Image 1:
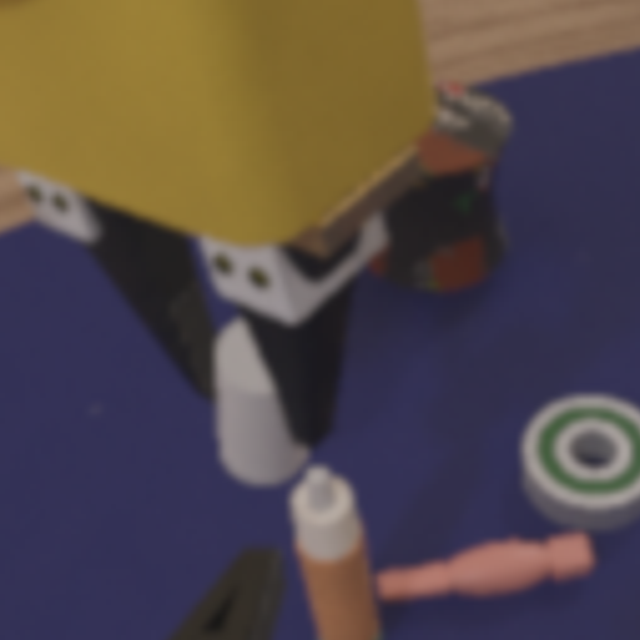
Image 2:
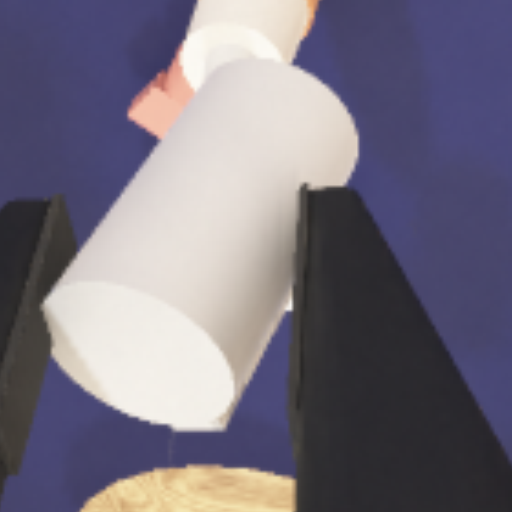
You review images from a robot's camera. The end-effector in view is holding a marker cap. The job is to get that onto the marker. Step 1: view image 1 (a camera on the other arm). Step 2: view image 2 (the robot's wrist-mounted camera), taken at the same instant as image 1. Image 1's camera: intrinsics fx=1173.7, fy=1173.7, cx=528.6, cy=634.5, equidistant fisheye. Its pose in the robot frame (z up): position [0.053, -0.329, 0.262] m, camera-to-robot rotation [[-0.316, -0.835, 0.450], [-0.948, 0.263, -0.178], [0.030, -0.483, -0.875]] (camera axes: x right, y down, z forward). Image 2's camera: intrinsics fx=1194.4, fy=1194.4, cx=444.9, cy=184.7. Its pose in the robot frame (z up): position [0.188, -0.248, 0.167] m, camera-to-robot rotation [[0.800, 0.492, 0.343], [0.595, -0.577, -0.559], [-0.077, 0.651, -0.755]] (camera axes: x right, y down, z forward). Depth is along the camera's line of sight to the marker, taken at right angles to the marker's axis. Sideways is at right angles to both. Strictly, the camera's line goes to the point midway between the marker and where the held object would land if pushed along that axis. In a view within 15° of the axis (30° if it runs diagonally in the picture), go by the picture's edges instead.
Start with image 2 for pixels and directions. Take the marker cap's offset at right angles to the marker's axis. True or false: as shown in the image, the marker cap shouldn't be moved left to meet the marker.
False
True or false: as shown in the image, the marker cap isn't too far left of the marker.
True
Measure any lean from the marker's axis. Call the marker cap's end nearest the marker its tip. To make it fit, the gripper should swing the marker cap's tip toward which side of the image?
Left
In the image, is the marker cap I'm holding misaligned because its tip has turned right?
Yes
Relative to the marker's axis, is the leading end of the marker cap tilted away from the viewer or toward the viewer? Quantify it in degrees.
toward, 5°
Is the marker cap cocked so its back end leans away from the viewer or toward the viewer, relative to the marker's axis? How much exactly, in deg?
away, 5°
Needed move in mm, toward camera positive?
-8 mm
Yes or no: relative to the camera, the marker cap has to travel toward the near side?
No
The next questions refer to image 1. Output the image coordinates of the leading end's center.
(264, 446)
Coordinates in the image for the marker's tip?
(317, 475)
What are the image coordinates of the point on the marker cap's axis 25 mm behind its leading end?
(265, 380)
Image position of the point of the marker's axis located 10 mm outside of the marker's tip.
(311, 447)
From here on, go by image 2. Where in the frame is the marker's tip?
(216, 112)
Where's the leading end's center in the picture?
(278, 127)
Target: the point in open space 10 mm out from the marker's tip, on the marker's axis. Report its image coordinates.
(196, 165)
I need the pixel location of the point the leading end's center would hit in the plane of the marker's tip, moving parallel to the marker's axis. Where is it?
(291, 82)
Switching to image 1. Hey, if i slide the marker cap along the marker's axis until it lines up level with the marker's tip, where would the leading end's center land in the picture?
(270, 470)
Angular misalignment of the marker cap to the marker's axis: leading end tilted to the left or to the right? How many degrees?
left, 8°
